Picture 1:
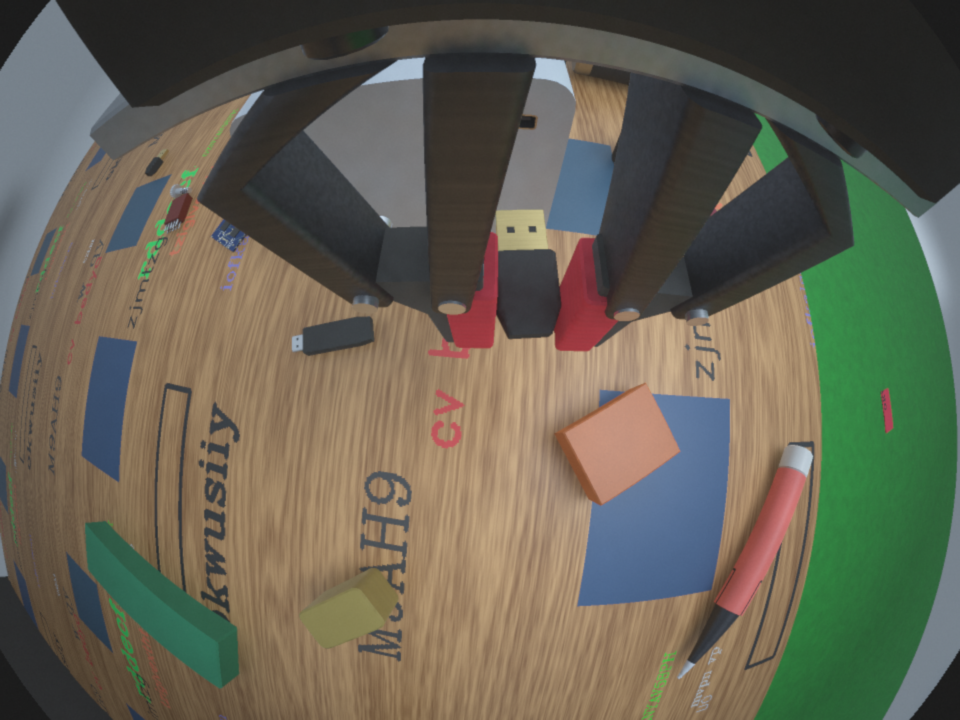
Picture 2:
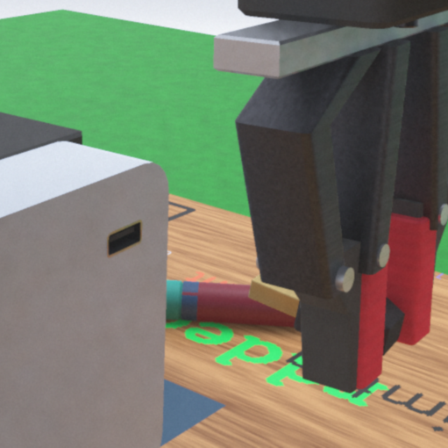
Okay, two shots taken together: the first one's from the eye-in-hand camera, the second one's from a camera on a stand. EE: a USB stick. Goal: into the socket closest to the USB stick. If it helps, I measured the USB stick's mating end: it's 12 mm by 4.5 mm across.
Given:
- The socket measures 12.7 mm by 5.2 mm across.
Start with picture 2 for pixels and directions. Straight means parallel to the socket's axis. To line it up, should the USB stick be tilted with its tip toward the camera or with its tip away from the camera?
Tilt it 8° with its tip away from the camera.
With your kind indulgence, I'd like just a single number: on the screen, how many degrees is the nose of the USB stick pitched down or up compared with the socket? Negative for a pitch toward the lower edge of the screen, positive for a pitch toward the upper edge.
+6°
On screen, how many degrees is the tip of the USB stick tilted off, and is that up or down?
6°, up
